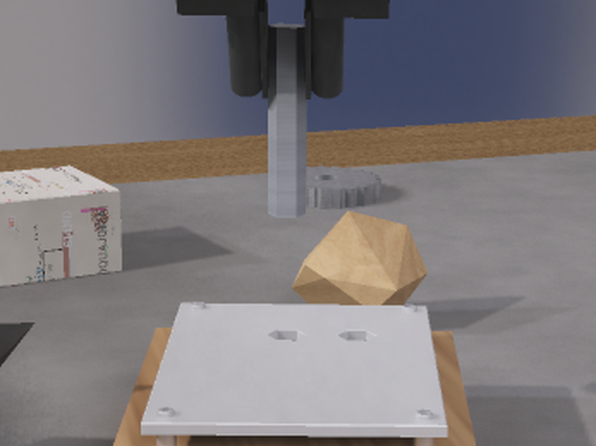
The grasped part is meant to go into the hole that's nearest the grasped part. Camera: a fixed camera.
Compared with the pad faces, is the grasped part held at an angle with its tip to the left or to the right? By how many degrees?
0 deg
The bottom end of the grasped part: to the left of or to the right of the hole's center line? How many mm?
0 mm
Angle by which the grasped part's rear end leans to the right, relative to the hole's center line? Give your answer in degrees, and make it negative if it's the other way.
0
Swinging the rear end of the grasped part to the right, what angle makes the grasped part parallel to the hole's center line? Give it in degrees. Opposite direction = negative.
0
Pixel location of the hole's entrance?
[286, 334]
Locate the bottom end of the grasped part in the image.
[286, 213]
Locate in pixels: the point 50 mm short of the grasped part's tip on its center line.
[287, 31]
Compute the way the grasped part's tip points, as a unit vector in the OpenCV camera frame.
[-0.02, 0.95, 0.31]
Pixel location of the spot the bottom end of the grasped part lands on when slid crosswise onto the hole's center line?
[286, 213]
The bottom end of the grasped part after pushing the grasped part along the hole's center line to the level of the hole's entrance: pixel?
[286, 334]
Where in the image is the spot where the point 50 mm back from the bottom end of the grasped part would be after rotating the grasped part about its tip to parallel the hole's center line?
[287, 31]
